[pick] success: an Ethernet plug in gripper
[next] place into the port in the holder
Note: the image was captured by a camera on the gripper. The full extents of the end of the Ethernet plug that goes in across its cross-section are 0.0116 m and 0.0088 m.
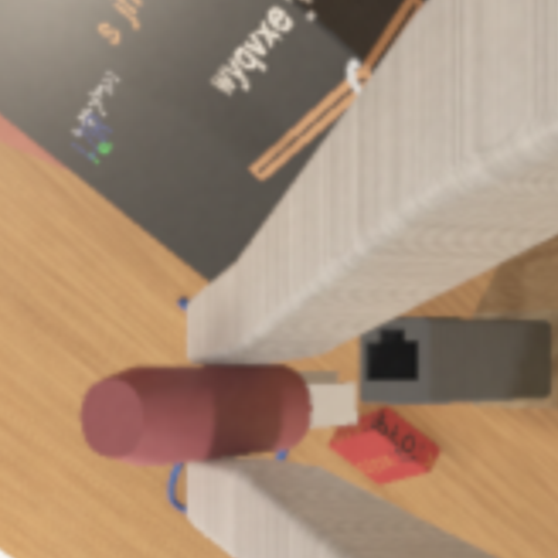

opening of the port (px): (391, 360)
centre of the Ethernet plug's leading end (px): (327, 403)
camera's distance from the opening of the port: 18.5 cm
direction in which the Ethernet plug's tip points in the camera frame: [0.67, -0.05, 0.74]
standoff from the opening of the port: 20.2 mm
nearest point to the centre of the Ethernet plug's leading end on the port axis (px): (314, 361)
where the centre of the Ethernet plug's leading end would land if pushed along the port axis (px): (404, 399)
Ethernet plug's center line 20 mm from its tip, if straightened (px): (238, 407)

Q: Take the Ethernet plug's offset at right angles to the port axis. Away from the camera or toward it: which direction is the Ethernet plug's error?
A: Toward the camera.

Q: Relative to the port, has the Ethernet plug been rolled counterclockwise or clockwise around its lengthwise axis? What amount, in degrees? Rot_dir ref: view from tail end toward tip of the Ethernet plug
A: 2° counterclockwise

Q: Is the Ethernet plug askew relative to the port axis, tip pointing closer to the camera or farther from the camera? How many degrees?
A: 8° farther

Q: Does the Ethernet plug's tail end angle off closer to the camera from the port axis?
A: yes
